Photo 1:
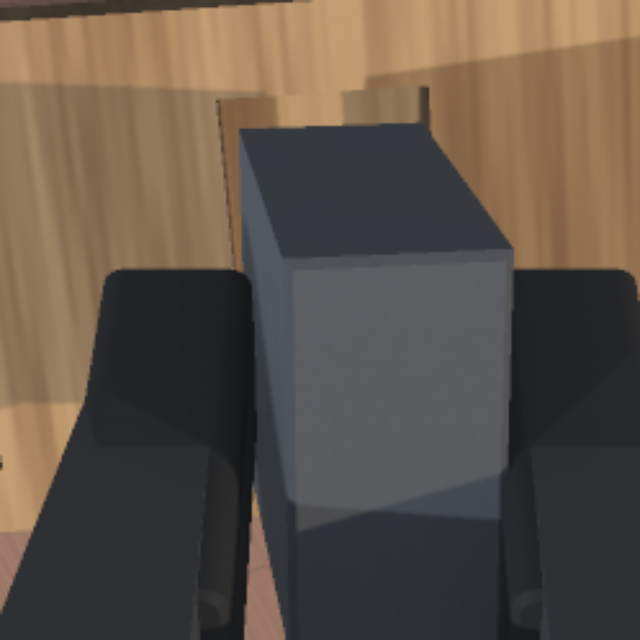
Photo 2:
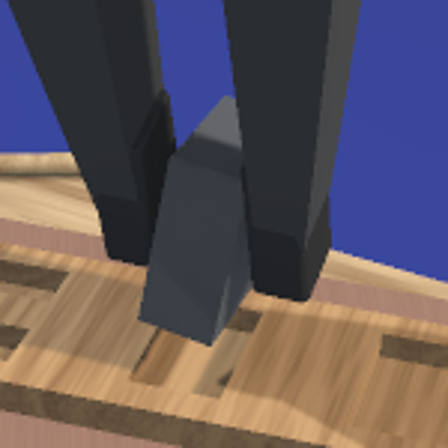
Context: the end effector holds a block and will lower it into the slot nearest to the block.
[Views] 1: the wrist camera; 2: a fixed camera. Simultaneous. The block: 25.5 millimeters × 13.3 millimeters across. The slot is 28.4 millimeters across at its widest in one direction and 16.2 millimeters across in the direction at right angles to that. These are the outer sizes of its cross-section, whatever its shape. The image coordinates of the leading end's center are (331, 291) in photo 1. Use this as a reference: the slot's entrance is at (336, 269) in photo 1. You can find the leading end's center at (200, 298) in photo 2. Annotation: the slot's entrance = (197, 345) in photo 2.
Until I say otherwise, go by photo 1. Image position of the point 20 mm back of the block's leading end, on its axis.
(370, 389)
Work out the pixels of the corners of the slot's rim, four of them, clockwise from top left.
(216, 99), (428, 85), (448, 428), (250, 440)
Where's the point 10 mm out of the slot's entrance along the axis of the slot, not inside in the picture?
(333, 312)
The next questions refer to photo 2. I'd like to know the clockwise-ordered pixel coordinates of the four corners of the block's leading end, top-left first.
(192, 254), (256, 277), (209, 346), (141, 321)
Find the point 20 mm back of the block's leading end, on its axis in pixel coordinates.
(222, 199)
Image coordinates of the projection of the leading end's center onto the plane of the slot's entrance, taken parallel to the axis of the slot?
(198, 341)
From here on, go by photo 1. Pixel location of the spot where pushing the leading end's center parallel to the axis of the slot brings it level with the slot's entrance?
(334, 255)
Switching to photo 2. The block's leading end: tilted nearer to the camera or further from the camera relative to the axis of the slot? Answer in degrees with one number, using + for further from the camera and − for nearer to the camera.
2
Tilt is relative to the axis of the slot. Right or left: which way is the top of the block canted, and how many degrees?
Right, 8 degrees
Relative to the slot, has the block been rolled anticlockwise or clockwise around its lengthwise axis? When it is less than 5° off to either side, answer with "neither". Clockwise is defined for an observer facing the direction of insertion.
neither
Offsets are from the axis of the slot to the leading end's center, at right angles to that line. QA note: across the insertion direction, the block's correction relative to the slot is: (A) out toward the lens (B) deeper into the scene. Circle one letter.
A
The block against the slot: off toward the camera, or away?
away
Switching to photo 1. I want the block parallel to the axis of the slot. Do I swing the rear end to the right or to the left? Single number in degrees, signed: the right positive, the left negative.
-8
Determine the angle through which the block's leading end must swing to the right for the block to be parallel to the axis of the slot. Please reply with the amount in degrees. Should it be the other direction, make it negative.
8
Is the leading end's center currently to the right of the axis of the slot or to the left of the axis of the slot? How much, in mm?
0 mm
